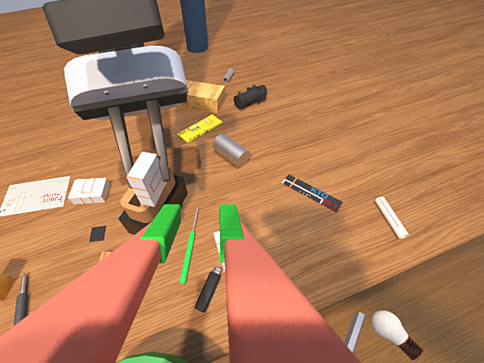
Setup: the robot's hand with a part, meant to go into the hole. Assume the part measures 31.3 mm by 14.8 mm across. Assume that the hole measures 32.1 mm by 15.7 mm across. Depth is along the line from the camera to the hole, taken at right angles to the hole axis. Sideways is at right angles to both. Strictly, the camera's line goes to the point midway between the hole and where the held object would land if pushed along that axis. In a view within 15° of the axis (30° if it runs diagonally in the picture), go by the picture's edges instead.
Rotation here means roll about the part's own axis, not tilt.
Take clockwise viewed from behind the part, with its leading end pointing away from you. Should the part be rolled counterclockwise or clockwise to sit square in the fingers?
Counterclockwise
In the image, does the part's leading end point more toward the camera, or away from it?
Away
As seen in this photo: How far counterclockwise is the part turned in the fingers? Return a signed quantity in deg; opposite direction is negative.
-29
